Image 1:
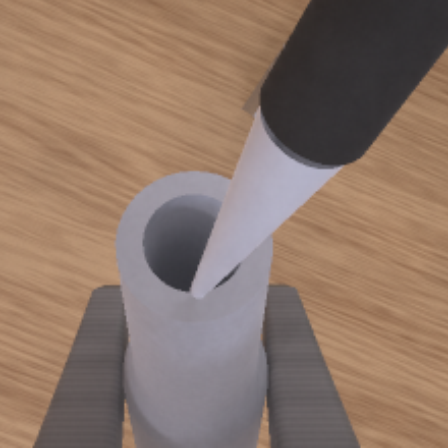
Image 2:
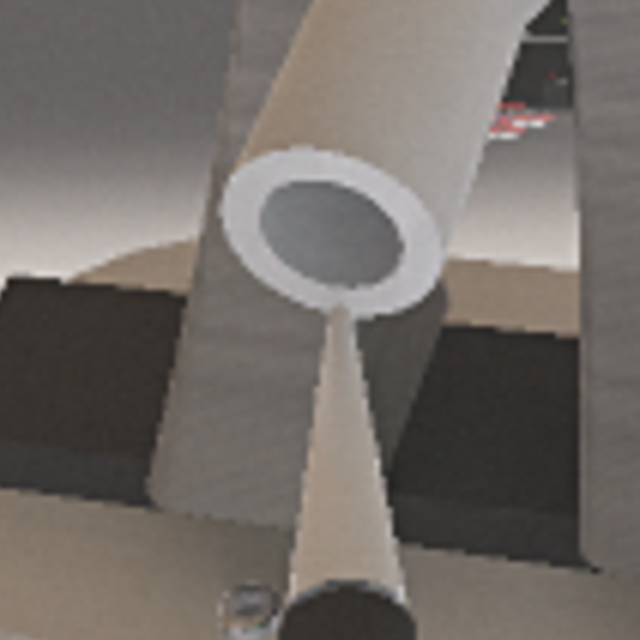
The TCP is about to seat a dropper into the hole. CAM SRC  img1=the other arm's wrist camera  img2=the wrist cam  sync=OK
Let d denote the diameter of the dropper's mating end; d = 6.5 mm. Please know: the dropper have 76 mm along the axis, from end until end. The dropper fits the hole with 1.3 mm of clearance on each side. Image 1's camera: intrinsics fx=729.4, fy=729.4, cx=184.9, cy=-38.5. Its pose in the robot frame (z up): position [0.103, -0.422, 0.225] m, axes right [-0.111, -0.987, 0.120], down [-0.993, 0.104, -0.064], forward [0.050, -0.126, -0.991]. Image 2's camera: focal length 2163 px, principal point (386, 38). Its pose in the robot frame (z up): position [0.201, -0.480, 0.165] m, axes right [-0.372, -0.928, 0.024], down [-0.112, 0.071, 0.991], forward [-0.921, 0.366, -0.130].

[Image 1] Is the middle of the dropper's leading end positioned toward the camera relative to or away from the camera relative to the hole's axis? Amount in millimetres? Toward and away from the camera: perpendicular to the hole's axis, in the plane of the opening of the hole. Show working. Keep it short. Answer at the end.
Image 1: tip at (197, 290), hole at (194, 240)
Image 2: tip at (339, 313), hole at (330, 235)
Let g be the gap along the axis, d the offset away from image 1's camera, and s the offset to the right in image 1
s ≈ 0.3 mm
In image 1 it looks -3.8 mm out along the axis: 0.45 g + 0.89 d = -3.8
In image 2 it looks 4.2 mm out along the axis: 0.75 g - 0.61 d - 0.27 s = 4.2
Solving: g = 1.6 mm, d = -5.1 mm
Answer: 5.1 mm toward
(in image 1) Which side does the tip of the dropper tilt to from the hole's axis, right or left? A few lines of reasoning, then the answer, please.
Tip at (197, 290)
30 mm back along its center line: (359, 48)
If it were straight, that would be at (197, 46)
The difference has a component of 165.6 px right
At about 18.31 px/mm, that's 165.6 / 18.31 = 9.0 mm
Its back end leans asin(9.0 / 30) = 17° that way, so its tip points left
Answer: left
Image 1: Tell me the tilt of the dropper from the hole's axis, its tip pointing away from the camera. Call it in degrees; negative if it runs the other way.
-2
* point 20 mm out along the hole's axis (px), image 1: (192, 101)
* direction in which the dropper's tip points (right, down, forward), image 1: [-0.29, 0.73, 0.62]
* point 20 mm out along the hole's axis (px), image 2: (224, 497)
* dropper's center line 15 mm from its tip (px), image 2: (344, 502)
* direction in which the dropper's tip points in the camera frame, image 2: [-0.03, -0.59, 0.80]
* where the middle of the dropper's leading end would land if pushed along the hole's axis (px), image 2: (347, 294)
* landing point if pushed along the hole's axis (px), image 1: (197, 299)
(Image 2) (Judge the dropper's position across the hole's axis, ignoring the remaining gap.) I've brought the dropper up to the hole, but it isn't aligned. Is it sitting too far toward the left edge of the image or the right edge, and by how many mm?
The right edge, 2.2 mm
